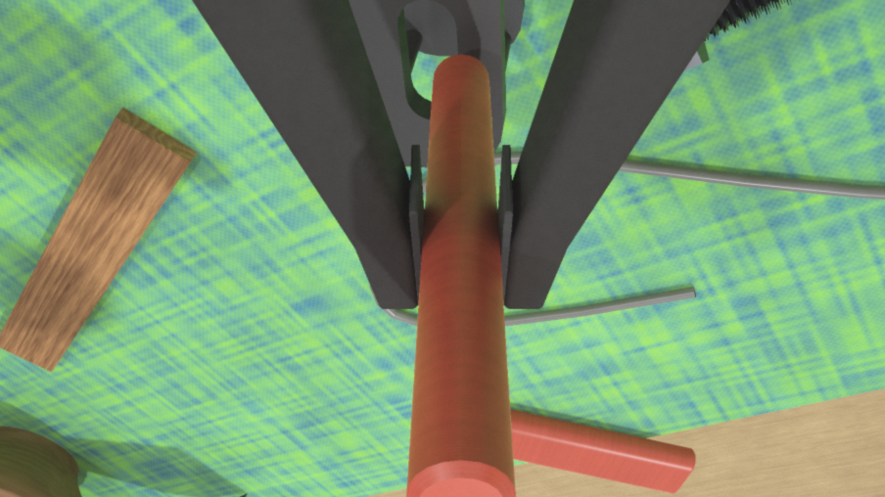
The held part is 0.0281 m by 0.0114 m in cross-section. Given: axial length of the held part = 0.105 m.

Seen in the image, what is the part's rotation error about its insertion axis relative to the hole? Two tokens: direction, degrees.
clockwise 3

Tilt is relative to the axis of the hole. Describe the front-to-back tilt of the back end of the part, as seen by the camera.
Leaning toward the camera

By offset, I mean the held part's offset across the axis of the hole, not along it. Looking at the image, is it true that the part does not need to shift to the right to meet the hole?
Yes

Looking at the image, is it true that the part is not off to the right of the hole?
No

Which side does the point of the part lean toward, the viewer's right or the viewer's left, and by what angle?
The viewer's left, 6°

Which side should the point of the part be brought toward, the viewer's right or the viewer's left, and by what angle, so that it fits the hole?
The viewer's right, 6°

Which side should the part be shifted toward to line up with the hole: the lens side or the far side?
the lens side
